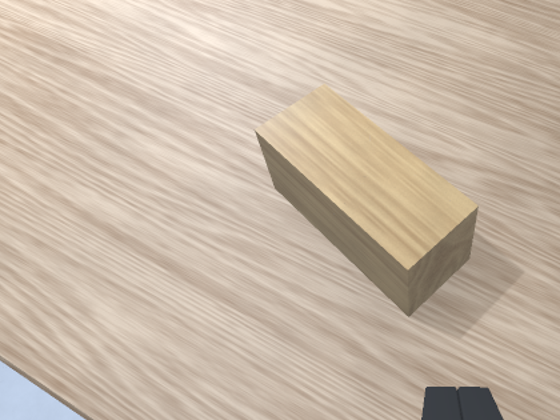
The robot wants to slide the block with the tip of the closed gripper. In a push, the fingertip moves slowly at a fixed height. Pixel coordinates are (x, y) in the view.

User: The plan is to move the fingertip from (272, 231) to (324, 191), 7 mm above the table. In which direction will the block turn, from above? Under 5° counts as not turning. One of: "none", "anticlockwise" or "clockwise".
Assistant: clockwise
